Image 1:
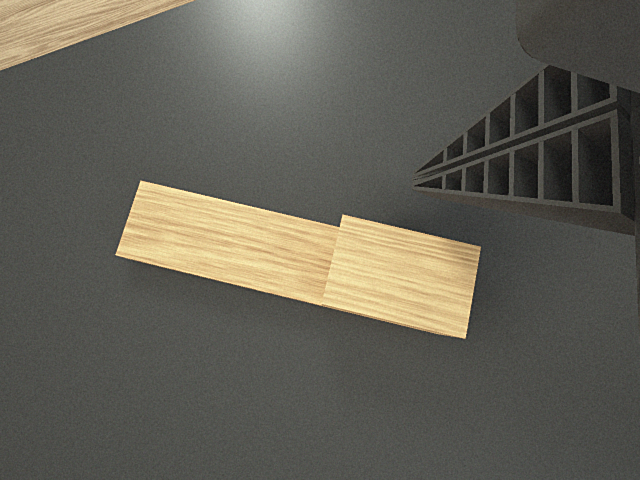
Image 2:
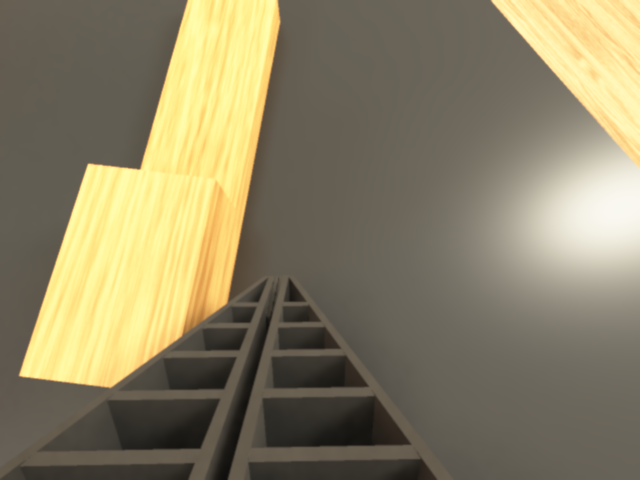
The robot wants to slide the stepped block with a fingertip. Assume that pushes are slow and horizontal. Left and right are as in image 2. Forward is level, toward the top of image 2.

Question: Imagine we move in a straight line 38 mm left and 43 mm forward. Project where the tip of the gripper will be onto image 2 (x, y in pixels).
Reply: [166, 161]

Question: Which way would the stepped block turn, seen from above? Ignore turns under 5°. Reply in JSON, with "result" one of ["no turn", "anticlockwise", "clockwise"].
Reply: {"result": "no turn"}

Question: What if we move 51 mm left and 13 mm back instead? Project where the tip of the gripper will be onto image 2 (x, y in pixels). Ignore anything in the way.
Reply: [94, 343]

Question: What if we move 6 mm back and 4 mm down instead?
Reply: [281, 320]

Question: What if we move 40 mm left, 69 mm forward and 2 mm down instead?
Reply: [172, 96]
